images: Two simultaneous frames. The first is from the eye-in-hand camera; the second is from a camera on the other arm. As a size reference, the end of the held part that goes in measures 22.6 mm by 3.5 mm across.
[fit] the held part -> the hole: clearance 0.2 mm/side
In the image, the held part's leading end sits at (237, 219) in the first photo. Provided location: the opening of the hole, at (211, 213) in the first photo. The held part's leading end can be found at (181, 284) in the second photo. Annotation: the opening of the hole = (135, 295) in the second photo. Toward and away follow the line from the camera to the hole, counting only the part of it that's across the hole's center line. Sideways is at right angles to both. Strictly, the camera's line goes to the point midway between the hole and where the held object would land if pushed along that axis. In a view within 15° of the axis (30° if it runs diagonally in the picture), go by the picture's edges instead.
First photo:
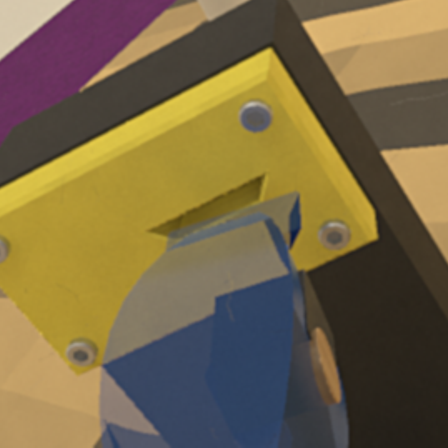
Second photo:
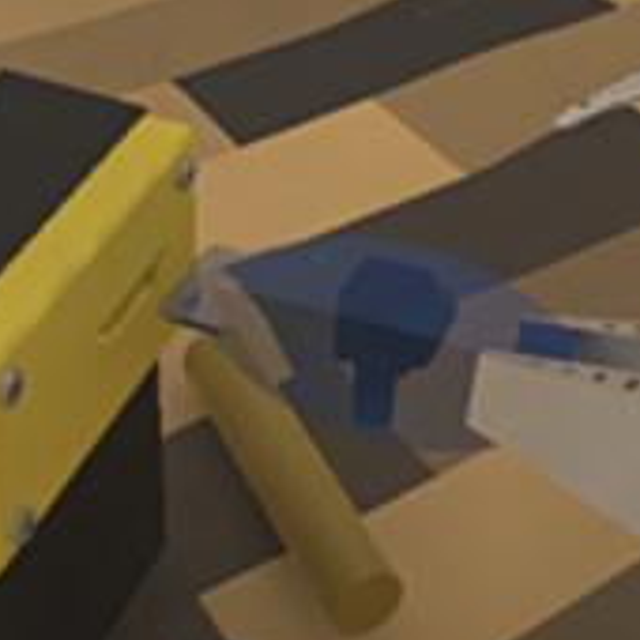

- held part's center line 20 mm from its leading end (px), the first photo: (233, 298)
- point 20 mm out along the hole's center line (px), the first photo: (197, 290)
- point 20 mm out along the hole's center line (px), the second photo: (248, 331)
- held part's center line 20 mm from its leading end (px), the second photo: (297, 315)
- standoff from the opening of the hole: 5.4 mm
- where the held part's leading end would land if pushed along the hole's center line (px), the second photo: (152, 275)
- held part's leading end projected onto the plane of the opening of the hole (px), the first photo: (239, 200)
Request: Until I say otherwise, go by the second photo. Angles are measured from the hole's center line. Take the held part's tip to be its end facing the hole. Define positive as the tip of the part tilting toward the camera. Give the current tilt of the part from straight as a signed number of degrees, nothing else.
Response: 2
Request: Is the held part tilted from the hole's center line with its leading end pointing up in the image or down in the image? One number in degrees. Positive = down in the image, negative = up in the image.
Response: +2
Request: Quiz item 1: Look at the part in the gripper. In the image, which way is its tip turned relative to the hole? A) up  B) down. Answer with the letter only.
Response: B
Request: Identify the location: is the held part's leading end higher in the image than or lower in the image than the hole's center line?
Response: higher
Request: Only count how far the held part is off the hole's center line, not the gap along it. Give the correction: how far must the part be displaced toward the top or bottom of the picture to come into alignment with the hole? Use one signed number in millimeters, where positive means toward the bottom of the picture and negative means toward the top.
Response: +3.7 mm
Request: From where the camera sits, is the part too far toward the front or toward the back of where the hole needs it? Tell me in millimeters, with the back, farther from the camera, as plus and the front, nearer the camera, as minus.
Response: +4.0 mm
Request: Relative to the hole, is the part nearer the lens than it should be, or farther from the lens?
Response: Farther
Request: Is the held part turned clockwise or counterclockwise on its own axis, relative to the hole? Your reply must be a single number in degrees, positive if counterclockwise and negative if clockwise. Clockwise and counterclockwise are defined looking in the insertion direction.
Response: -10
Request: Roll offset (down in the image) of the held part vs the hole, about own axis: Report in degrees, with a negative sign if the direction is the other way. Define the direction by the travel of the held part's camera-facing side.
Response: -10
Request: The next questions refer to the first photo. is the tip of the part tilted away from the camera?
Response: yes
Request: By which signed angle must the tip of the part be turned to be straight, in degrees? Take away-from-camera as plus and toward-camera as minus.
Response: -2°
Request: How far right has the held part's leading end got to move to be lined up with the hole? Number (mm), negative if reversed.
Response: -4.4
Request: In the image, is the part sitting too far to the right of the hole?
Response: Yes
